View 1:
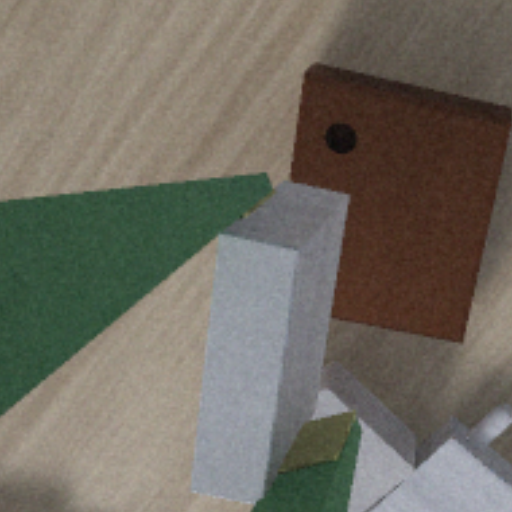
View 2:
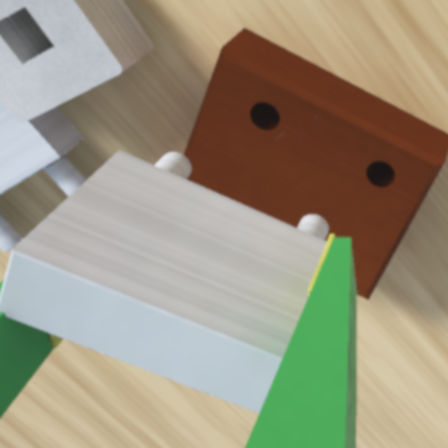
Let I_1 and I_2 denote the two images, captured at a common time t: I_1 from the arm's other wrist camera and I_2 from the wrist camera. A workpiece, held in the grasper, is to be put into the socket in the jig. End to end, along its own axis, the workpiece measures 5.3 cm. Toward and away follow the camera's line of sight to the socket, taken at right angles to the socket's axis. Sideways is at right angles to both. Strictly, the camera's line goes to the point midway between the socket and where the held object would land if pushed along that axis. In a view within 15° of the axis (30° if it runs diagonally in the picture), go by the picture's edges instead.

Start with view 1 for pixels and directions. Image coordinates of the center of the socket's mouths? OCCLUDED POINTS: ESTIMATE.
[331, 201]
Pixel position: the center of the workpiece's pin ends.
[316, 279]
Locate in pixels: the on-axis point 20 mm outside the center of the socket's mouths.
[317, 227]
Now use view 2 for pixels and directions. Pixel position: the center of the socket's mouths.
[323, 145]
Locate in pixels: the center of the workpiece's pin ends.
[247, 196]
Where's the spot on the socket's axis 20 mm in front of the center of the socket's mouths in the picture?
[299, 183]
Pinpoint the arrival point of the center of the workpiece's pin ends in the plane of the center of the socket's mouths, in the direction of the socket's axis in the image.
[289, 138]
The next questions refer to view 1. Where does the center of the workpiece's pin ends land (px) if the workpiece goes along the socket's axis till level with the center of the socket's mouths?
[336, 235]
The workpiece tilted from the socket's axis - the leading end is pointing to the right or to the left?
right
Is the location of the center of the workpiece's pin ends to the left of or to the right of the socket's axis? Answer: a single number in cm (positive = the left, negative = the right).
-0.44
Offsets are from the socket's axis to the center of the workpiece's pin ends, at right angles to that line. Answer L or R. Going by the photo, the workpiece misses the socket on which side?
R
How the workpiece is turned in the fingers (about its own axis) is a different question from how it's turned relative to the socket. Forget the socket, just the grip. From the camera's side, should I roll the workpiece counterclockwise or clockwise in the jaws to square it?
counterclockwise
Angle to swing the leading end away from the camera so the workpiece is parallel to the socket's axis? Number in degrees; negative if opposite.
-1
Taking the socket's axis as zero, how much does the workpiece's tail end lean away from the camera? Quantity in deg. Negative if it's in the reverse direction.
-1
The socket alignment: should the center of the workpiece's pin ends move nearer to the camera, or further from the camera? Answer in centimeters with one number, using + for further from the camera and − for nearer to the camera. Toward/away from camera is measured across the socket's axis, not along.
-0.69
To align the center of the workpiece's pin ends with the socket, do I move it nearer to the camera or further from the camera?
nearer
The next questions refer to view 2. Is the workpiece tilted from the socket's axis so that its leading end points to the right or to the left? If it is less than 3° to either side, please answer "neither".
left
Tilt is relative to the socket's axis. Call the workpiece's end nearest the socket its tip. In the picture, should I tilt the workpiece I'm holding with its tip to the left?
No
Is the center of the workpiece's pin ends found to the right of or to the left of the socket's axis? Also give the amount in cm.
left, 0.80 cm
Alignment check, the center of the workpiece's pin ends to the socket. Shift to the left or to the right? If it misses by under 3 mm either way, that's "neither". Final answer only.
right
